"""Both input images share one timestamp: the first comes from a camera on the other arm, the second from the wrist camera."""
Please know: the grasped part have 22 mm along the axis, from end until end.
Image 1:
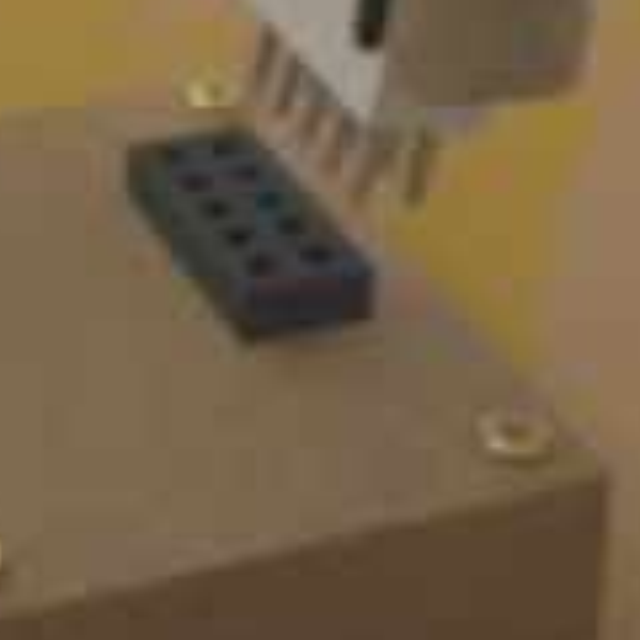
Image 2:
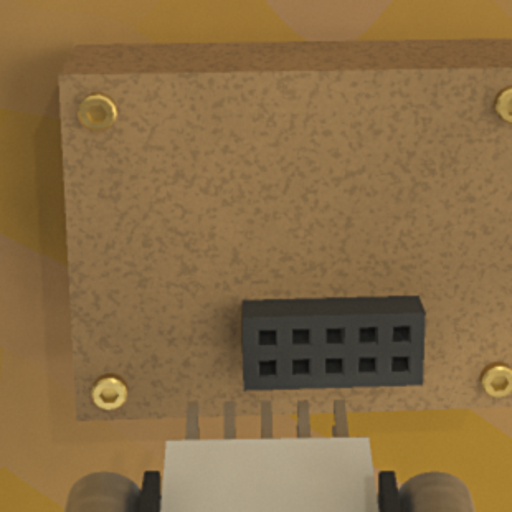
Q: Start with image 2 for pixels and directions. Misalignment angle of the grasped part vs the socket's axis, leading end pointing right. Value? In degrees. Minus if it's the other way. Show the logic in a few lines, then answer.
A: Leading end at (266, 417)
10 mm back along its center line: (267, 480)
If it were straight, that would be at (269, 465)
The difference has a component of 4.0 px left
At about 7.65 px/mm, that's 4.0 / 7.65 = 0.5 mm
Its back end leans asin(0.5 / 10) = 3° that way, so its leading end points right
Final answer: 3
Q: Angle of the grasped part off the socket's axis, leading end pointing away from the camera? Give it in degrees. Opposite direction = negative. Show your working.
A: If it were straight, the grasped part would be seen about 36° from end-on
It's seen about 50° from end-on
Its back end leans 50 - 36 = 14° farther from the camera, so its leading end points closer to the camera
Final answer: -14
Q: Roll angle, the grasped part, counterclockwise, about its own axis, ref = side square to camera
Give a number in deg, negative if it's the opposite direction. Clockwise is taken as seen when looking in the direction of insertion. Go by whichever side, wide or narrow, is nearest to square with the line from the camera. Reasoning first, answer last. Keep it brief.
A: Across its leading end, its midline runs from (188, 418) to (343, 416)
Square to the camera, that would run from (188, 419) to (343, 414)
So it's rolled about 1° clockwise
Final answer: -1
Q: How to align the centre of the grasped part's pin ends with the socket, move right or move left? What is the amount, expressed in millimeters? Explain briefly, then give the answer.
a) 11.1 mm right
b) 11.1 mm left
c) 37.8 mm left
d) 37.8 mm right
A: Leading end at (266, 417), socket at (334, 352)
Gap along the axis ≈ 11.2 mm
Pushed straight in, it lands at (262, 371)
Its miss has a component of 73.4 px left
Scale that way ≈ 6.6 px/mm
Offset = 73.4 / 6.6 = 11.1 mm
Final answer: a
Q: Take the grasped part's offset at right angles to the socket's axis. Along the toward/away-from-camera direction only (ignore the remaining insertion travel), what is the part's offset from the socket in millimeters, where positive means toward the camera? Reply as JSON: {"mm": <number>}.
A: {"mm": -1.5}
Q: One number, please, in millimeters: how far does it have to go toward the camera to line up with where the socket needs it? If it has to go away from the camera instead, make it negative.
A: +1.5 mm
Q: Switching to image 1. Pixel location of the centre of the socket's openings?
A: (244, 203)
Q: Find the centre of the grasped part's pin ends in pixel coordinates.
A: (329, 142)
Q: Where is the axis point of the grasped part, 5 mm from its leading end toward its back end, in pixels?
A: (344, 89)
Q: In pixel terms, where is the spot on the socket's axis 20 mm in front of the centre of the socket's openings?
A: (248, 0)
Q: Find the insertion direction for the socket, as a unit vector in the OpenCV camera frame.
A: [0.01, 0.94, 0.34]
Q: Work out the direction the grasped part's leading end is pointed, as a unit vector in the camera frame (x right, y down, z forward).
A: [-0.23, 0.93, 0.27]
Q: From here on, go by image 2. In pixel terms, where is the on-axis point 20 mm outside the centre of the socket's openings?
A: (351, 437)
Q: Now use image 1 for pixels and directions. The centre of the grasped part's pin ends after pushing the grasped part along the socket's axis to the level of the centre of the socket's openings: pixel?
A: (325, 257)
